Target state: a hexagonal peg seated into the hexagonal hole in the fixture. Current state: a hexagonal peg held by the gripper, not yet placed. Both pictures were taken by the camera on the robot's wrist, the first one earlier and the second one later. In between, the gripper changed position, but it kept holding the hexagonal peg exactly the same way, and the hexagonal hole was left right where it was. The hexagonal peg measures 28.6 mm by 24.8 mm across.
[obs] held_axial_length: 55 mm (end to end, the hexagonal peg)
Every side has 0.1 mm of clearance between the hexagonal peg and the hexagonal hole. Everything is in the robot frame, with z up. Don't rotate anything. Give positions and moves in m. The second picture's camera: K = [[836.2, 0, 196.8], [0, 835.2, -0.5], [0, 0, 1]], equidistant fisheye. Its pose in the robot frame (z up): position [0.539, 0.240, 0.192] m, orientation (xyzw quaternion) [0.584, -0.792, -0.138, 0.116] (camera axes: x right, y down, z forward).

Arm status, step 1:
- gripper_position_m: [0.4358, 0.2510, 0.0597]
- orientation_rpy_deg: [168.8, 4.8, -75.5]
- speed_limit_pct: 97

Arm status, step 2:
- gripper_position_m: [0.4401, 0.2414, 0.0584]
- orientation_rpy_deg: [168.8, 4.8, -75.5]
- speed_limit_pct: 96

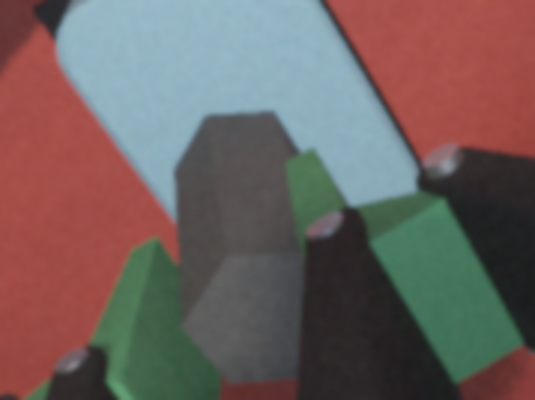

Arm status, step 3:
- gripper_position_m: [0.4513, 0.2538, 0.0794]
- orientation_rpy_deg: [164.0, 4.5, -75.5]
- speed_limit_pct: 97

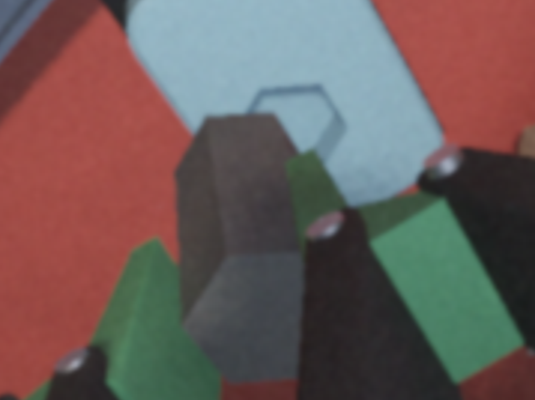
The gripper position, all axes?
[0.4513, 0.2538, 0.0794]
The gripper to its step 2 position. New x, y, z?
[0.4401, 0.2414, 0.0584]
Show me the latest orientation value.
[164.0, 4.5, -75.5]
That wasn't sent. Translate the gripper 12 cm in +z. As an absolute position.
[0.4513, 0.2538, 0.1994]
